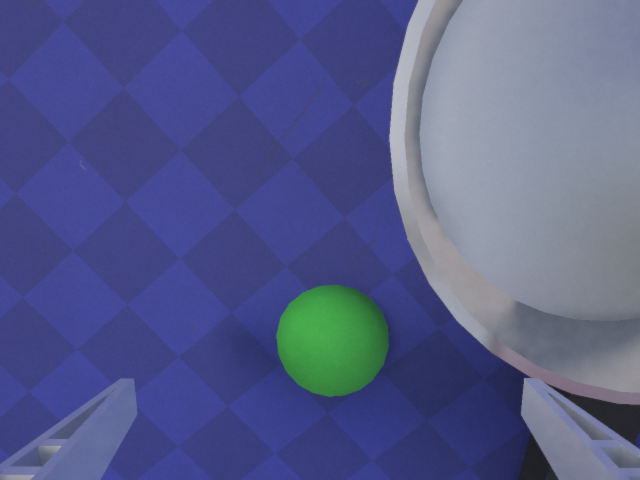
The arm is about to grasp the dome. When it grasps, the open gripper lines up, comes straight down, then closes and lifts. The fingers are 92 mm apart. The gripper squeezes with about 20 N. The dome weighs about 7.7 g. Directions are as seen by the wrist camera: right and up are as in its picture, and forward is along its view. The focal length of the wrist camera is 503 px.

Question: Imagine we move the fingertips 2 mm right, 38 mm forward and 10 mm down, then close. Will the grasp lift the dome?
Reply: No.

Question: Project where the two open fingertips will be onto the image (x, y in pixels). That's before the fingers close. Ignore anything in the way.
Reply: [184, 391] and [478, 391]

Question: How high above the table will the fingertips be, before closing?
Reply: 11 mm

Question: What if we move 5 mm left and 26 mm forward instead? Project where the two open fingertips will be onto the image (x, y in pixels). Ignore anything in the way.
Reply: [149, 368] and [467, 368]

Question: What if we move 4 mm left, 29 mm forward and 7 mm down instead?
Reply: [159, 389] and [470, 389]

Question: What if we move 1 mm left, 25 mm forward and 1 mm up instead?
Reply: [165, 366] and [485, 365]

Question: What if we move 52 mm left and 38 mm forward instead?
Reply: [16, 358] and [308, 358]

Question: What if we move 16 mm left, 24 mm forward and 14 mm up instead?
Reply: [111, 321] and [434, 320]
